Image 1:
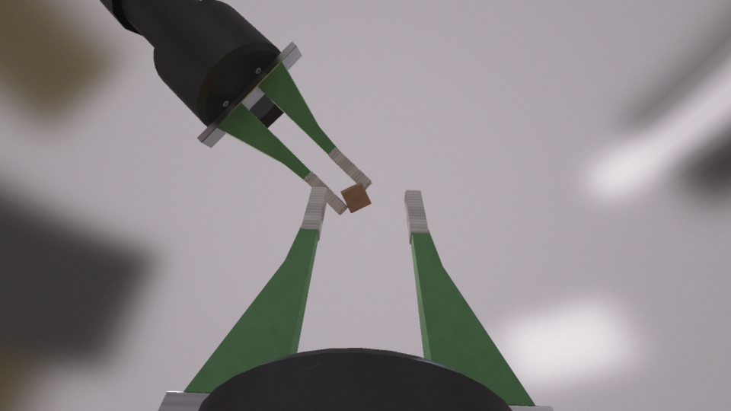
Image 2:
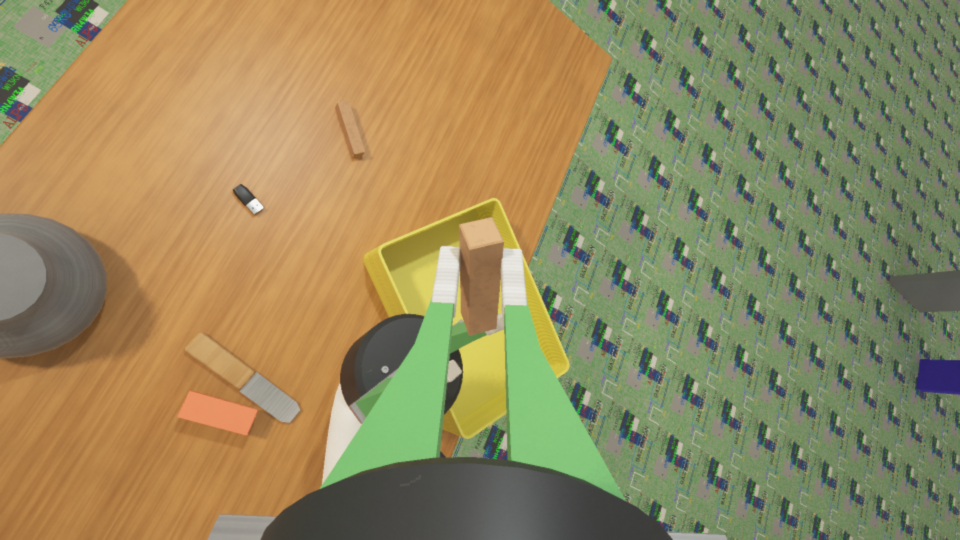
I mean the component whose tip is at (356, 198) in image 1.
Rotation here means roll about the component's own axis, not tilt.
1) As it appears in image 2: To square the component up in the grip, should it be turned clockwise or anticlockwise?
clockwise
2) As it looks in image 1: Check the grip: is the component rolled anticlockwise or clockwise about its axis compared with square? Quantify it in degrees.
clockwise, 20 degrees
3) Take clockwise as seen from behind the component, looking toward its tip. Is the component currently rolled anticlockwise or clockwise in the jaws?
anticlockwise
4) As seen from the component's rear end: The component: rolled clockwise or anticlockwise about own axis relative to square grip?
anticlockwise
